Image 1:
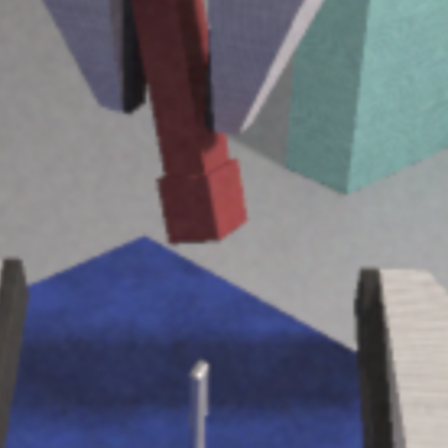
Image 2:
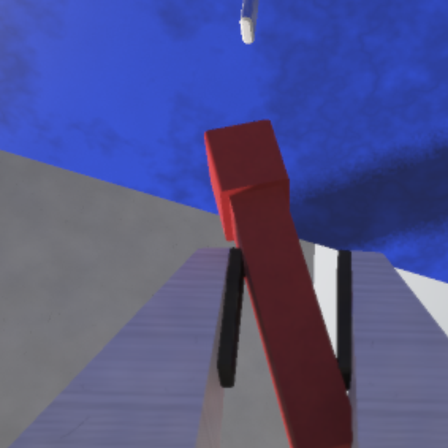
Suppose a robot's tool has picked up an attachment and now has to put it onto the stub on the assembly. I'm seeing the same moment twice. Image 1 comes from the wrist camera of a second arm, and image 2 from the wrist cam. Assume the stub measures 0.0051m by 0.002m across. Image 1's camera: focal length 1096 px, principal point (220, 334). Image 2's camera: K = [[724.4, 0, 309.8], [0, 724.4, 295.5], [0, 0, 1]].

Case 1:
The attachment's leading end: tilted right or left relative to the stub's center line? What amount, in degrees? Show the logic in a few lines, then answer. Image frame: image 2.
Leading end at (239, 151)
30 mm back along its center line: (290, 327)
If it were straight, that would be at (219, 313)
The difference has a component of 73.8 px right
At about 7.77 px/mm, that's 73.8 / 7.77 = 9.5 mm
Its back end leans asin(9.5 / 30) = 18° that way, so its leading end points left
So: 18° left
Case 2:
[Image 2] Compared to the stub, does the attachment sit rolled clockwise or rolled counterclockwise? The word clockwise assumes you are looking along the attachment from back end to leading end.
Clockwise
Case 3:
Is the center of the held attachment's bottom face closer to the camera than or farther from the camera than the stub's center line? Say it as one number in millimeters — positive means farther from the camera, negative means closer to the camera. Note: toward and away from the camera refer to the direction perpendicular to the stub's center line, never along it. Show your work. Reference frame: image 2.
Image 2: leading end at (239, 151), stub at (247, 32)
Image 1: leading end at (209, 233), stub at (198, 368)
Let g be the gap along the axis, d the offset away from image 2's camera, and s the offset to the right in image 2
s ≈ 1.2 mm
In image 2 it looks 17.0 mm out along the axis: 0.55 g + 0.84 d - 0.01 s = 17.0
In image 1 it looks 22.8 mm out along the axis: 0.81 g + 0.5 d + 0.31 s = 22.8
Solving: g = 25.5 mm, d = 3.6 mm
So: 3.6
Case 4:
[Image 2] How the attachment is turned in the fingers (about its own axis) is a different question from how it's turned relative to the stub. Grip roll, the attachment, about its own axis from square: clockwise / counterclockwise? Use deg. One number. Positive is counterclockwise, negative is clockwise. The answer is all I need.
-2
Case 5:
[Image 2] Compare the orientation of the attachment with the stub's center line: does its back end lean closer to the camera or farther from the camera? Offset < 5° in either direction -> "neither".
Farther
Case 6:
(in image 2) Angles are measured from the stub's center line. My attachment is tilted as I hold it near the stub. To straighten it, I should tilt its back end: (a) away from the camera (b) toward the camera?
b
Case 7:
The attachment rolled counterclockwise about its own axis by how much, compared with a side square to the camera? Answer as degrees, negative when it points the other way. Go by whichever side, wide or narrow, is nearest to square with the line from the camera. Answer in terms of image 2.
-7
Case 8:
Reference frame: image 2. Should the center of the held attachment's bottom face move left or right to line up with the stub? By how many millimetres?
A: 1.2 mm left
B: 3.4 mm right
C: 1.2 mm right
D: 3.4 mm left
A
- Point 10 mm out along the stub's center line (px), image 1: (200, 321)
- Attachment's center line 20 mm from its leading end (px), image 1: (188, 115)
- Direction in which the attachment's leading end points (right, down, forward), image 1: [0.17, 0.94, 0.31]
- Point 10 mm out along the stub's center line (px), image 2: (242, 68)
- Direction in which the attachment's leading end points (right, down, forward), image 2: [-0.27, -0.86, 0.44]
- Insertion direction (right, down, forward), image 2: [0.02, -0.79, 0.61]
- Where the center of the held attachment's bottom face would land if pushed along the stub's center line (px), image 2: (251, 51)
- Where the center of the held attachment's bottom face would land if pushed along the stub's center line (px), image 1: (204, 356)
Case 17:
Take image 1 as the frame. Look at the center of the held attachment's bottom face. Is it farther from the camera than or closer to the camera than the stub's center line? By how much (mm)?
3.7 mm farther
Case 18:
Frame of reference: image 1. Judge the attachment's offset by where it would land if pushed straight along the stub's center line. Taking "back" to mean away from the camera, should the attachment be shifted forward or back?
forward
